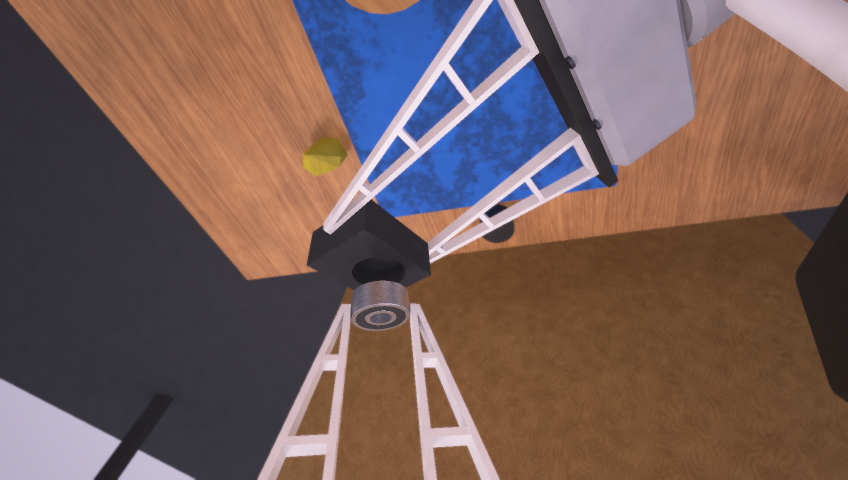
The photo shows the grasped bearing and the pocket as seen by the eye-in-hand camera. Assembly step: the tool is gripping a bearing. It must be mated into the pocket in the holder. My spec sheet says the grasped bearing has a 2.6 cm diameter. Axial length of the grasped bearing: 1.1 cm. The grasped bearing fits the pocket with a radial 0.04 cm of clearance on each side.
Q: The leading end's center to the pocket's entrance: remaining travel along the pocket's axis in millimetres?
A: 15.6 mm

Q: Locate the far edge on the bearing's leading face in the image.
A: (379, 309)

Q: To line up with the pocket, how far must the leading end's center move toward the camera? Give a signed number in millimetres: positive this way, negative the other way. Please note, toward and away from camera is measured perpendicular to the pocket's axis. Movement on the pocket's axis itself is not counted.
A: -4.1

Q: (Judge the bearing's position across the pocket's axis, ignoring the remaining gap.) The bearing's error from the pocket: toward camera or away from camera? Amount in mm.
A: Toward camera, 4.1 mm.

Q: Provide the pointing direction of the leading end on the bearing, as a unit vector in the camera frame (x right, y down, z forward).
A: [-0.13, -0.77, 0.63]

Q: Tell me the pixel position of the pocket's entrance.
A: (379, 273)

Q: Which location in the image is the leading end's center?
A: (379, 295)

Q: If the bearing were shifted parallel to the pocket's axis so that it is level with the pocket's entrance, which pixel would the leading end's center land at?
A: (380, 268)

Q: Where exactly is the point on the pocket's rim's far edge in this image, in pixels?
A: (379, 287)

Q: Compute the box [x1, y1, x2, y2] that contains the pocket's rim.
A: [352, 257, 405, 287]

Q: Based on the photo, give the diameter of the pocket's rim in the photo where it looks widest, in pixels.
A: 54

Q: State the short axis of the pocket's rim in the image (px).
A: 30

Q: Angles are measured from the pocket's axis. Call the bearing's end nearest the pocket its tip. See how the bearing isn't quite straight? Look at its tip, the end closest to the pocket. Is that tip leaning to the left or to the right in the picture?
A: Left

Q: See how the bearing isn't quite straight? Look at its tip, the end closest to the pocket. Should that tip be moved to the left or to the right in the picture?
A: Right

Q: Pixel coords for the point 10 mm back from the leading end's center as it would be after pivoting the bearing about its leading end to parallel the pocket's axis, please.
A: (379, 315)
